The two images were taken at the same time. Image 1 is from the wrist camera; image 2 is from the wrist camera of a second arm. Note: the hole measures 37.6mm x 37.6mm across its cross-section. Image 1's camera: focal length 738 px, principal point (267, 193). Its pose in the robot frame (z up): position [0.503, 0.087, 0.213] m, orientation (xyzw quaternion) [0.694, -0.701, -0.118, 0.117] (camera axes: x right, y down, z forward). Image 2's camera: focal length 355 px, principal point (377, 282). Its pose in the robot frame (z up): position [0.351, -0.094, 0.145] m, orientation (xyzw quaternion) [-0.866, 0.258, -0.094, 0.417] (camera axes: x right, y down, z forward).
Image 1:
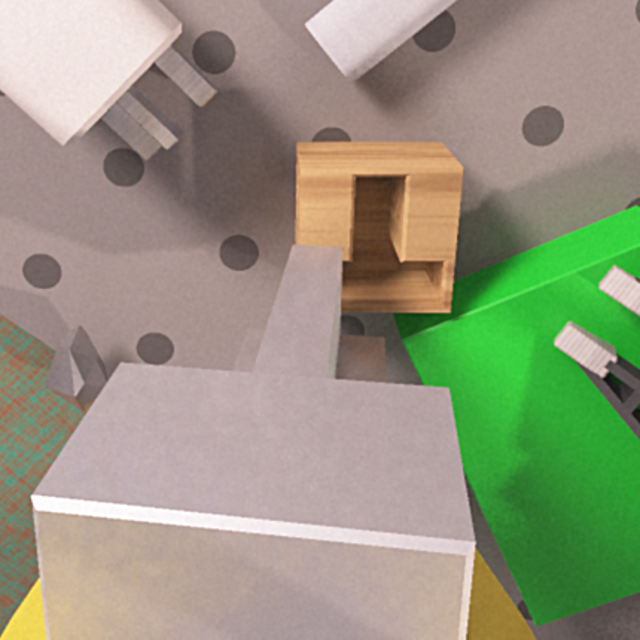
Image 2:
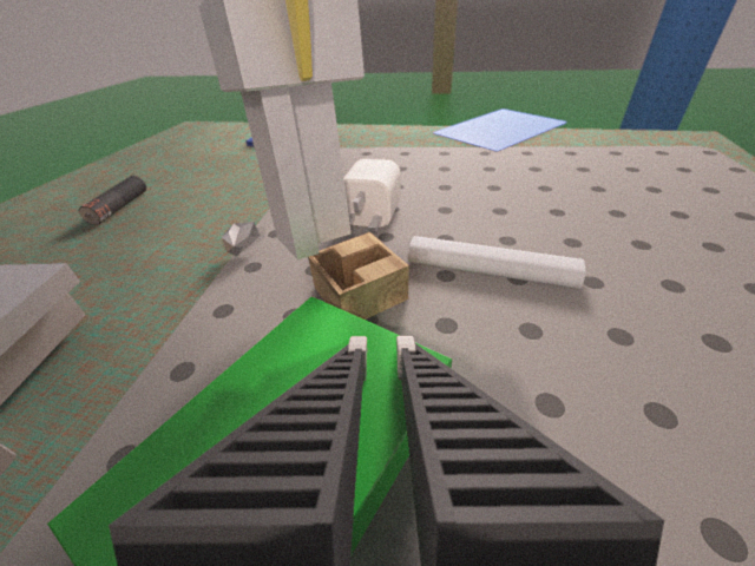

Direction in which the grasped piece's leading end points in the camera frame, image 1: [0.14, -0.28, 0.95]

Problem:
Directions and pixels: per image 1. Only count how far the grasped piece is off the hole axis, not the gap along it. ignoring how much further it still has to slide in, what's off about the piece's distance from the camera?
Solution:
it's too far

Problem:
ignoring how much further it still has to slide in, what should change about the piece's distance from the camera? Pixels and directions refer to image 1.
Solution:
make it closer

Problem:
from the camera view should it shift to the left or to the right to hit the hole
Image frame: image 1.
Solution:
to the right

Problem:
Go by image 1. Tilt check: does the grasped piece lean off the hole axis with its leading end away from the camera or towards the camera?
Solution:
Away

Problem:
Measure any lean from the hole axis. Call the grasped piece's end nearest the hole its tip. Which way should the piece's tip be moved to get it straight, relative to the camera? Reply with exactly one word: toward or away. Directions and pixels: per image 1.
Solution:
toward
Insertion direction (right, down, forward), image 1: [0.00, -0.33, 0.94]
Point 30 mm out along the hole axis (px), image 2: (351, 213)
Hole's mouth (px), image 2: (356, 260)
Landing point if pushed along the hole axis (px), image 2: (320, 254)
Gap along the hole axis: 11 mm
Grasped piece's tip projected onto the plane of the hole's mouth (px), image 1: (313, 292)

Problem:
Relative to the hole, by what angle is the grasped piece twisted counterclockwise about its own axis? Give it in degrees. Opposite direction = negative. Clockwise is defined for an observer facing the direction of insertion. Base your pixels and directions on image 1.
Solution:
0
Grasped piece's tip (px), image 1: (316, 310)
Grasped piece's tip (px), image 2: (317, 239)
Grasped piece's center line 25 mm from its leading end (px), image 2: (309, 196)
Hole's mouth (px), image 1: (377, 242)

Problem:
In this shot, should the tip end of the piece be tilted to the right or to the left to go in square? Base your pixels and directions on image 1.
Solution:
It should be tilted to the left.

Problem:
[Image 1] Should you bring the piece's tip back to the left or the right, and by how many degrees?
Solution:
The left, 7°
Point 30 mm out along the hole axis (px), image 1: (395, 292)

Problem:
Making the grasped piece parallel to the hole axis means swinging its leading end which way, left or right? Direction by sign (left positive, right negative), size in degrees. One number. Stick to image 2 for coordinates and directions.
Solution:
0
